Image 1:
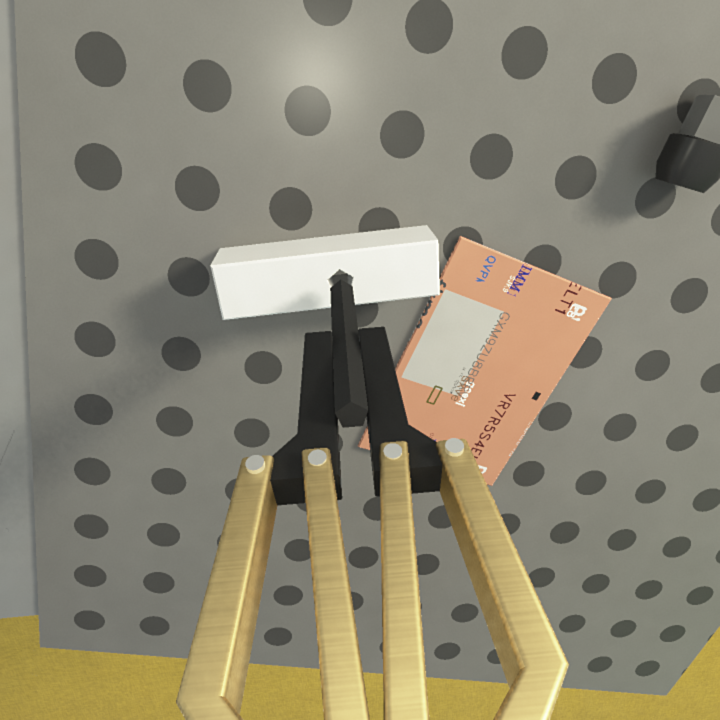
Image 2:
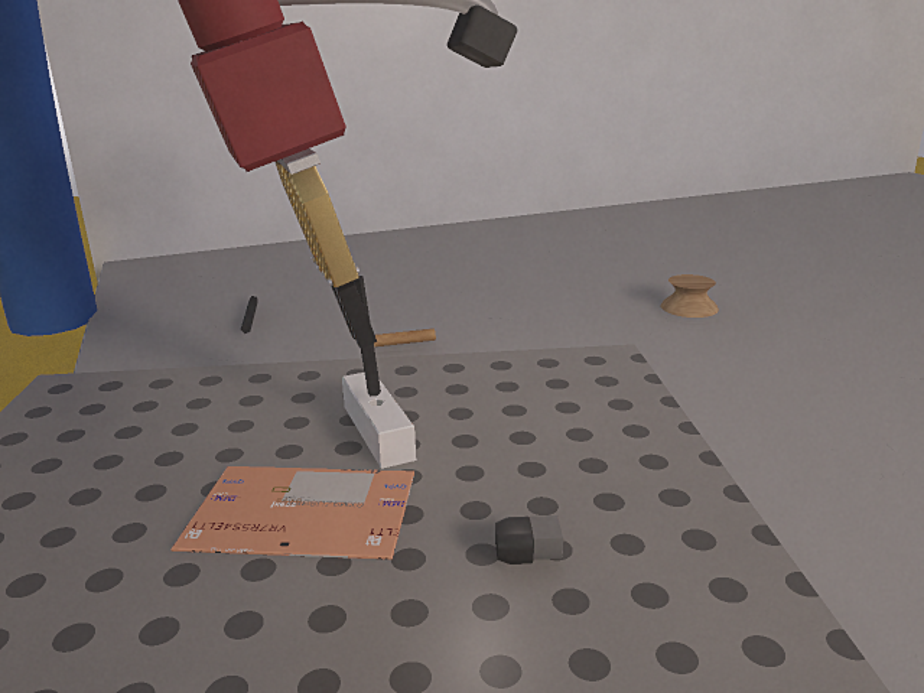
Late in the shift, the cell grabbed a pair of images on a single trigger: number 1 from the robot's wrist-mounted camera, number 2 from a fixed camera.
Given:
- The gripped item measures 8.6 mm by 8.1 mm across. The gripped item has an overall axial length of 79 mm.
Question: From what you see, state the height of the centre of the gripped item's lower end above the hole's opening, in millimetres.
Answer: 6.5 mm
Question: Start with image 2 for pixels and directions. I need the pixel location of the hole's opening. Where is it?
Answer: [376, 402]
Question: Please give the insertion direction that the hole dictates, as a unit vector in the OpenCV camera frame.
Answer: [0.02, 0.92, 0.38]
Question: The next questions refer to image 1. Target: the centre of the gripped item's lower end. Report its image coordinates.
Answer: [341, 290]
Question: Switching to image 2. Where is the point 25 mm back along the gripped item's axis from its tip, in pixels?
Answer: [368, 358]
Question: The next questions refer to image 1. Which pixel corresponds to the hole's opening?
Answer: [340, 282]
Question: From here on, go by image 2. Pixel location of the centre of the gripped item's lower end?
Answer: [374, 393]
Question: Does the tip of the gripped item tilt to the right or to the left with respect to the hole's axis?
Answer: Right
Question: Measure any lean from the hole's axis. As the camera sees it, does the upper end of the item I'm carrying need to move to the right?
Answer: Yes
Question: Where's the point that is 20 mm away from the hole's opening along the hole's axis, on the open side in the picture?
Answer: [374, 374]
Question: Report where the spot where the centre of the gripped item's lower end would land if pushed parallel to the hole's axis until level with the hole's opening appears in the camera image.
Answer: [375, 402]
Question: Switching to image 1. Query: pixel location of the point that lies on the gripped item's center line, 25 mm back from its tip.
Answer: [344, 320]
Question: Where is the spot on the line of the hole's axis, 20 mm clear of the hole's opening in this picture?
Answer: [343, 301]
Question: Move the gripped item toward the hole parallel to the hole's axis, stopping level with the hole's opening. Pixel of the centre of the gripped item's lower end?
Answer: [340, 284]
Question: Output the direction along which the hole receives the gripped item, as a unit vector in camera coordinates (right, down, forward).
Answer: [-0.07, -0.46, 0.89]
